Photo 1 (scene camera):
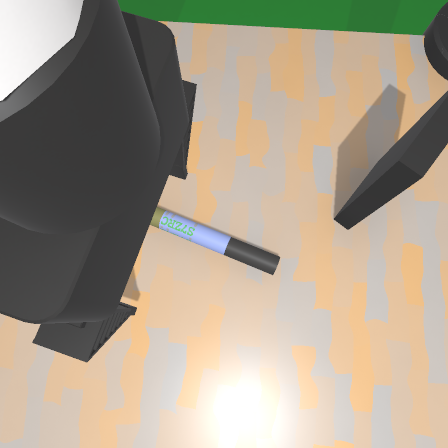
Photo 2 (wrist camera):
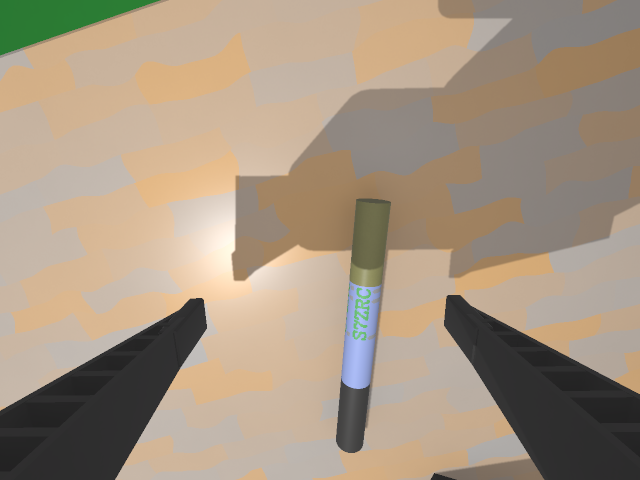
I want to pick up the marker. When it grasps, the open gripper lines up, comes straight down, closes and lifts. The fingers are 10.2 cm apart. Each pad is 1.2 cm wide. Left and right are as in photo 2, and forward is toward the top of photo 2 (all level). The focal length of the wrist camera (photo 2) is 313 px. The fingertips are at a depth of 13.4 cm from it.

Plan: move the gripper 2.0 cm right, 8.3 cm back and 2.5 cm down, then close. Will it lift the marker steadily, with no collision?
Yes.
